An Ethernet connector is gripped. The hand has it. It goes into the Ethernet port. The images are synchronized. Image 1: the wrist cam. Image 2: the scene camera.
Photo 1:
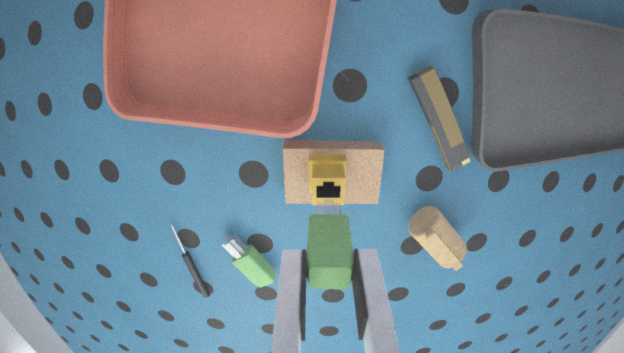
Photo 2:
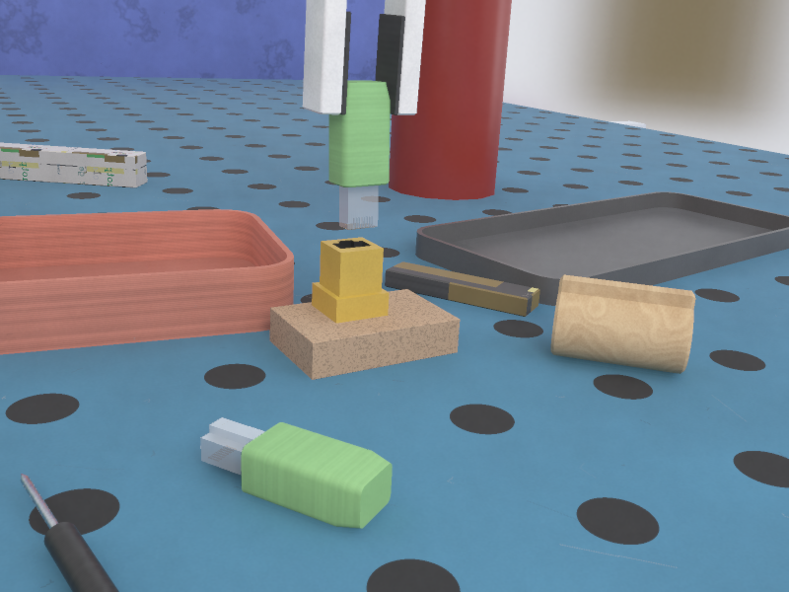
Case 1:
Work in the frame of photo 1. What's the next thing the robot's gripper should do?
Move the Ethernet connector 1 mm right and 5 mm to the near side. Then slide it straight in.
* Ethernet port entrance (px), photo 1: (328, 191)
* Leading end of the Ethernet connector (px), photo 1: (328, 208)
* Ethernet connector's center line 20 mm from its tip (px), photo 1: (328, 232)
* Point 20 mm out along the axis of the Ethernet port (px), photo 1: (329, 214)
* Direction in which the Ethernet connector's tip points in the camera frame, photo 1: [0.03, -0.44, 0.90]
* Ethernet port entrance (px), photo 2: (351, 244)
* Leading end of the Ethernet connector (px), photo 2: (358, 226)
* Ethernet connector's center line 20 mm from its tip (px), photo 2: (358, 168)
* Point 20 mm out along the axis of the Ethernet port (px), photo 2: (353, 188)
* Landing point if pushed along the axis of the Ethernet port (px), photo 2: (357, 248)
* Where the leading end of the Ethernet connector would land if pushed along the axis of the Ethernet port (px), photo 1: (327, 200)
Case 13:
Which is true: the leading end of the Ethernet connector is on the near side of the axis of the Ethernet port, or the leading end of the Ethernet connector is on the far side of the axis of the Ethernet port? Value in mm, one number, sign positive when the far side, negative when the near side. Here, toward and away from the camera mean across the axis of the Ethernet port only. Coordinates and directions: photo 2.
-4
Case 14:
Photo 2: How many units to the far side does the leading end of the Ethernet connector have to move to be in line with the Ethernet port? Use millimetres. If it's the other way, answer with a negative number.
+4
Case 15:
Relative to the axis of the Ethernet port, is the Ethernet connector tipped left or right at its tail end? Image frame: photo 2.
Left
